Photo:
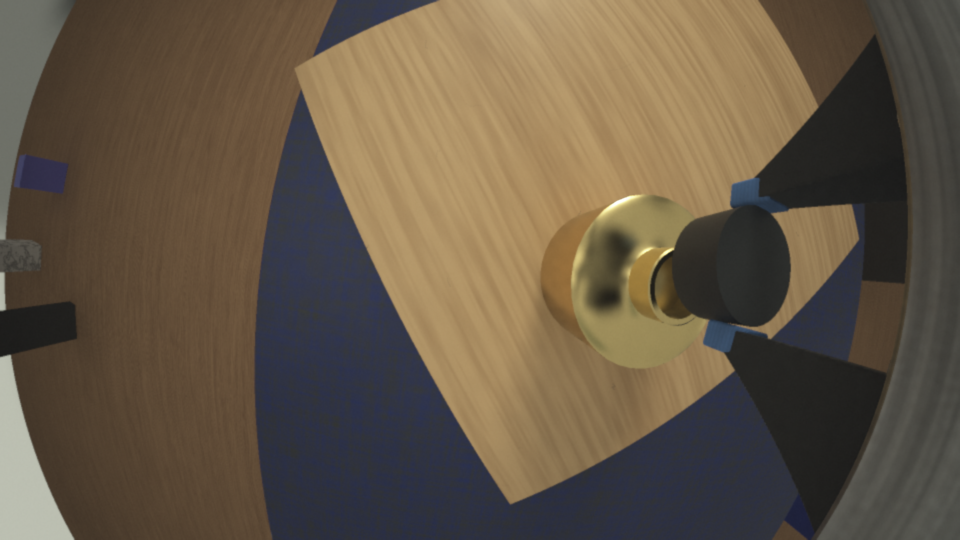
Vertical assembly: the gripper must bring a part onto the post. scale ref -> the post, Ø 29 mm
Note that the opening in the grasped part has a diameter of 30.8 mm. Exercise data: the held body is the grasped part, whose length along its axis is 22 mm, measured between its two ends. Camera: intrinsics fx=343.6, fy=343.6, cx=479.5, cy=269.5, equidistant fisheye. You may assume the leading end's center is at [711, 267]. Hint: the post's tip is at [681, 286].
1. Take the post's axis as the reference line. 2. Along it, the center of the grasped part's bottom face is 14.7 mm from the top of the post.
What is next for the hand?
Tilt the part's rear end 3° down in the image, pivoting on its leading end. Shift the part 7.6 mm down in the image and 1.6 mm closer to the camera. Then slide it straight on.
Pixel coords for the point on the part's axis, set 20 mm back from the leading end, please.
[752, 265]
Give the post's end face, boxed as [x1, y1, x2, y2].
[650, 248, 708, 324]
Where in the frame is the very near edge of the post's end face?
[650, 284]
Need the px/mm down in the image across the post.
2.8
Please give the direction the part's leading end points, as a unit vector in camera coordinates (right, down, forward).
[-0.03, 0.02, 1.00]
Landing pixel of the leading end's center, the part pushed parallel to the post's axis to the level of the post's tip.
[686, 266]
